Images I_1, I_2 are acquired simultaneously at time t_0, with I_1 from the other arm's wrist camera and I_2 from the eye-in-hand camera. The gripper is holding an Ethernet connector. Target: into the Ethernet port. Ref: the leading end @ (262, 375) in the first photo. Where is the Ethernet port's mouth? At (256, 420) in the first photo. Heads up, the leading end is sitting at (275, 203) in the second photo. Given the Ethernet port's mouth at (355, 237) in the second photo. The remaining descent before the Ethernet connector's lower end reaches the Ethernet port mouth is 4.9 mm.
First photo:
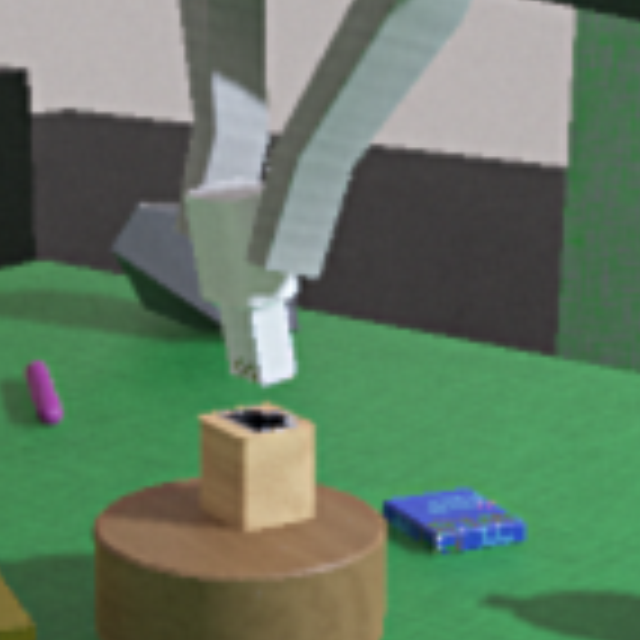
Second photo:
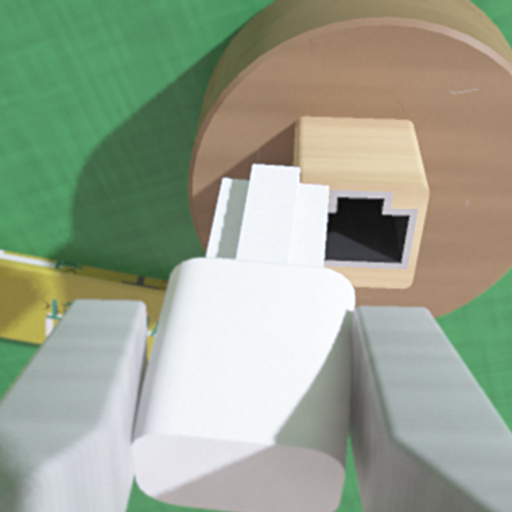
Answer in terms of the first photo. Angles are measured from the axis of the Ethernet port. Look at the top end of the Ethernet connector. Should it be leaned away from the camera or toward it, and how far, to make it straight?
Away from the camera, 2 degrees

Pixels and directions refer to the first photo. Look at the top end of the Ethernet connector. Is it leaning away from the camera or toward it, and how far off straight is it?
Toward the camera, 2 degrees

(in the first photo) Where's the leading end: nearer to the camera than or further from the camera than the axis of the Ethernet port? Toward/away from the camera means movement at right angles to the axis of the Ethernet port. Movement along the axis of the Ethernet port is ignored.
Further

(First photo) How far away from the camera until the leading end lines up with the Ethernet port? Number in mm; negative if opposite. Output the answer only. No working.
-12.5

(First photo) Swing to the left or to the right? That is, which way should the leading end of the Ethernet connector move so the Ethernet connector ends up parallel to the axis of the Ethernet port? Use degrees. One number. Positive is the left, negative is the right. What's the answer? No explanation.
10

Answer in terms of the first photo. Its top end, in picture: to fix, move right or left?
right
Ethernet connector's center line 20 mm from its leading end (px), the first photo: (244, 270)
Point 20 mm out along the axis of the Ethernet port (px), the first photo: (257, 310)
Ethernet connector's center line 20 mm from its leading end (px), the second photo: (255, 341)
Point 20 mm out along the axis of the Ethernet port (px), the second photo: (365, 347)
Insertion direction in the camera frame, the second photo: [0.07, -0.65, 0.76]
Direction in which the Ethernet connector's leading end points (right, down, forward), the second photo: [0.13, -0.76, 0.64]
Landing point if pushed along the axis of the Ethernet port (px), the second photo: (276, 181)
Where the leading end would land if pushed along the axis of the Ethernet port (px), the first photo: (262, 400)

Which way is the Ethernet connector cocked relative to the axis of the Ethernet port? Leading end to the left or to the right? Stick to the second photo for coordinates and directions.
Right

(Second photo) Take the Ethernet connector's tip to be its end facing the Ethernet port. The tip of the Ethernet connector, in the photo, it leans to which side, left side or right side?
right
